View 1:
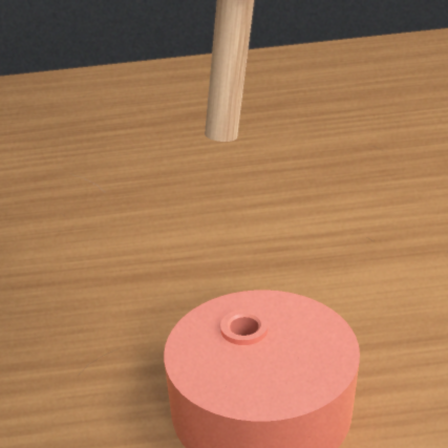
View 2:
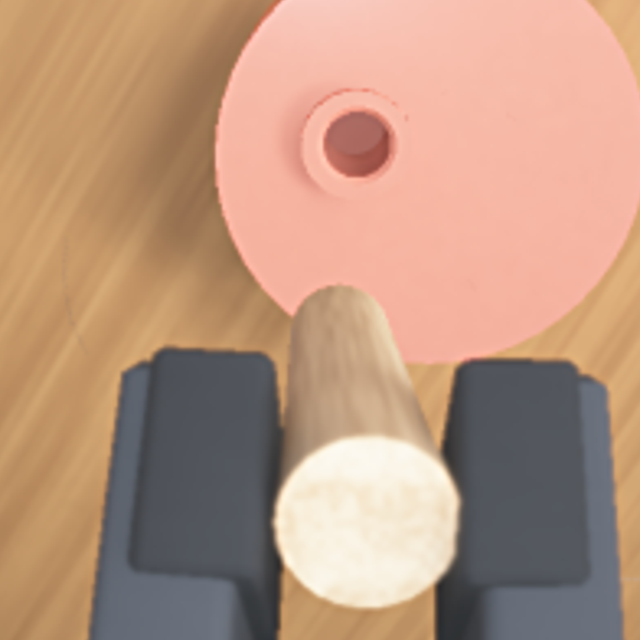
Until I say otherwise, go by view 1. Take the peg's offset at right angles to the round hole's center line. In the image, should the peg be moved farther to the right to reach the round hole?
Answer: Yes
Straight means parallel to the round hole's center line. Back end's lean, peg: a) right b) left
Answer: a
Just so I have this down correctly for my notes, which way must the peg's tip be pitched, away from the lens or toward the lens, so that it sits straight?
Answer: Away
